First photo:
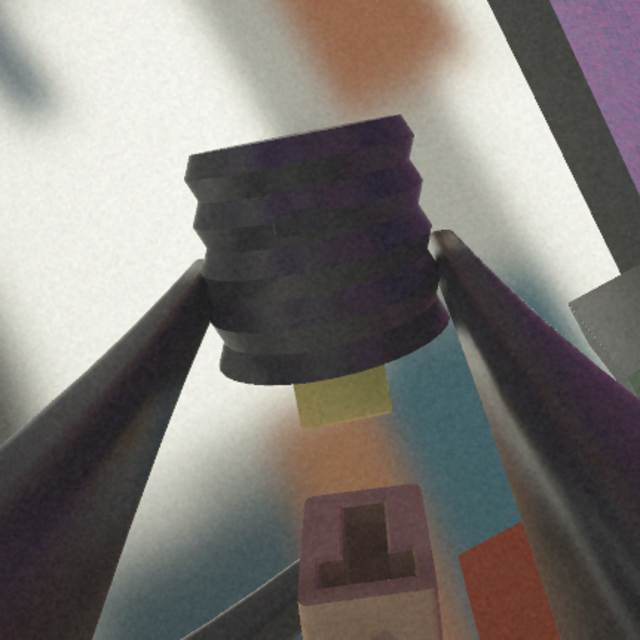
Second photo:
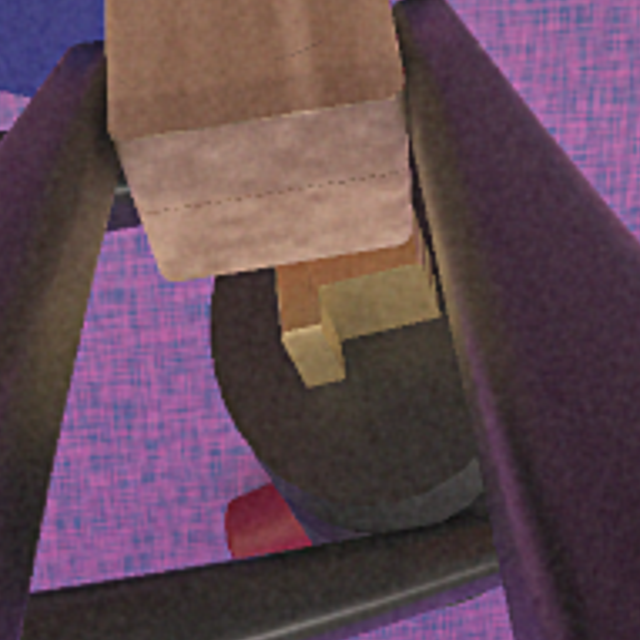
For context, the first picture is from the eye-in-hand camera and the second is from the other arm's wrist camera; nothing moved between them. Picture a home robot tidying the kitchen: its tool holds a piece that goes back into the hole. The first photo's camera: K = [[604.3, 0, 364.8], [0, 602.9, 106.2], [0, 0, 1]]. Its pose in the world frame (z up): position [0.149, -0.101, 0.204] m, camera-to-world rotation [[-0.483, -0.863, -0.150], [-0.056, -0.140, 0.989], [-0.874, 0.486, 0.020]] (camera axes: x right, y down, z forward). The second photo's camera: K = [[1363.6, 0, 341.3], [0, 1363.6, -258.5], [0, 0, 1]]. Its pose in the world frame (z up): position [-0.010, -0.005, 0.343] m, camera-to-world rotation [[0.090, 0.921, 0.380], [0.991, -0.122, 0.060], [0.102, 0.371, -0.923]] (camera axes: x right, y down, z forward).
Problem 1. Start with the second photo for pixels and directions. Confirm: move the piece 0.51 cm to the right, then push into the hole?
Not yet. That move goes the wrong way. Swing the piece's back end 8.2° to the left and 4.7° away from the viewer, pivoting on its tip. Shift the piece 0.51 cm to the left. Then push it straight in.
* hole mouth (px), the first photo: (364, 538)
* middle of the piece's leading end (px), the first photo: (348, 401)
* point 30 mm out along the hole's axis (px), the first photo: (345, 376)
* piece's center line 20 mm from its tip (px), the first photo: (326, 288)
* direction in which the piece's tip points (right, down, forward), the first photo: [0.19, 0.98, -0.01]
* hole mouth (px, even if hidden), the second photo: (274, 146)
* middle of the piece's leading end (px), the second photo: (344, 248)
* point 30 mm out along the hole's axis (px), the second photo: (300, 286)
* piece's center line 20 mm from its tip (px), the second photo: (382, 335)
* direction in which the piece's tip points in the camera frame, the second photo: [-0.21, -0.73, -0.65]
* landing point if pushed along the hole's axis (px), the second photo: (330, 140)
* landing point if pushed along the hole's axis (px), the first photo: (362, 514)
